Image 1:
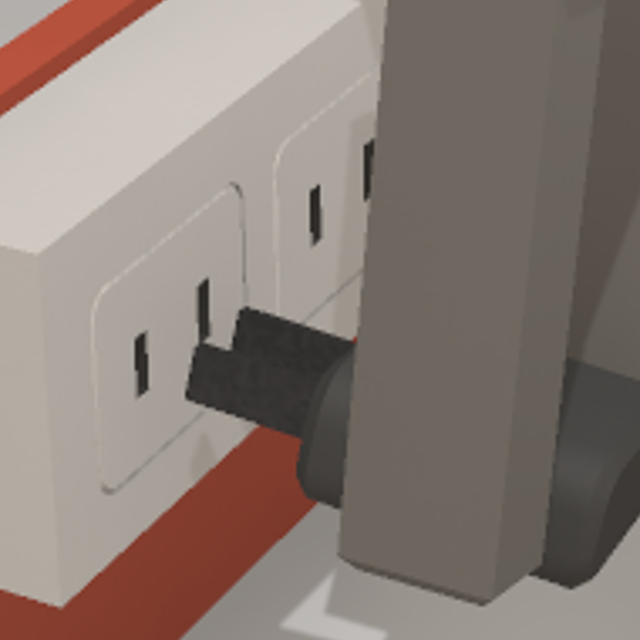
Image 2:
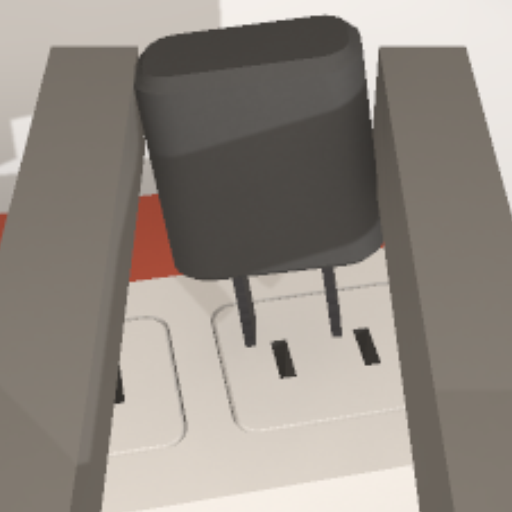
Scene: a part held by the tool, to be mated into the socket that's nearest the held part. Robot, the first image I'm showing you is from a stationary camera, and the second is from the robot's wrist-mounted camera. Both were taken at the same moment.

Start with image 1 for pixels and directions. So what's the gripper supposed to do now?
Swing the part's back end 4° up in the image and 11° toward the camera, pivoting on its leading end. Turn it 11° counterclockwise, as seen from its back end. Move the part 5.2 mm toward the camera. Then push it straight in.
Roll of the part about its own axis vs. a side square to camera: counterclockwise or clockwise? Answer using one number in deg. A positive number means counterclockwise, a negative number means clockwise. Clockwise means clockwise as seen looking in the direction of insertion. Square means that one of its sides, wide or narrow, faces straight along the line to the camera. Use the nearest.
24
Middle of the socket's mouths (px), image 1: (172, 337)
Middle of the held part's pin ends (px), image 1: (213, 351)
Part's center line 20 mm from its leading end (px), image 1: (386, 409)
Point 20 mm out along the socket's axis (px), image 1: (338, 381)
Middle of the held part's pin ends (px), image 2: (293, 329)
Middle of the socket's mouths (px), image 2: (325, 352)
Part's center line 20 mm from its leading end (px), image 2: (274, 219)
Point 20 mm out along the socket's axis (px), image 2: (331, 254)
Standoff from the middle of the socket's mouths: 2.4 mm
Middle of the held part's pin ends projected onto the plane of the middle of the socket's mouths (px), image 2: (293, 340)
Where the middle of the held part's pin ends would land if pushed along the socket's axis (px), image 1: (193, 346)
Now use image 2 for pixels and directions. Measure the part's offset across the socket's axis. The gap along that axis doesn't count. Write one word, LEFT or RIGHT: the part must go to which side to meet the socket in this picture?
RIGHT
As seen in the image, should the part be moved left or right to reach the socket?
Right
